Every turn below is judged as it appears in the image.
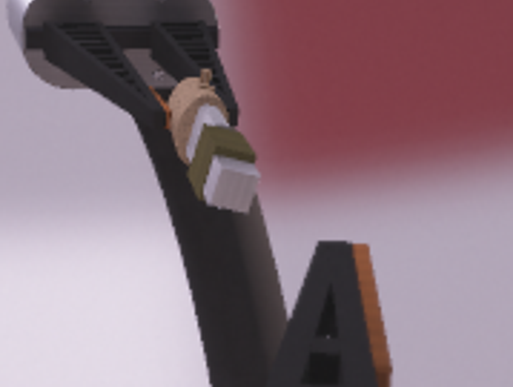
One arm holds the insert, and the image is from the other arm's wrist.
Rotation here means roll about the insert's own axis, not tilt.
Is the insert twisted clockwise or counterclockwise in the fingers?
clockwise
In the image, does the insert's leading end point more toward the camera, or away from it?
toward
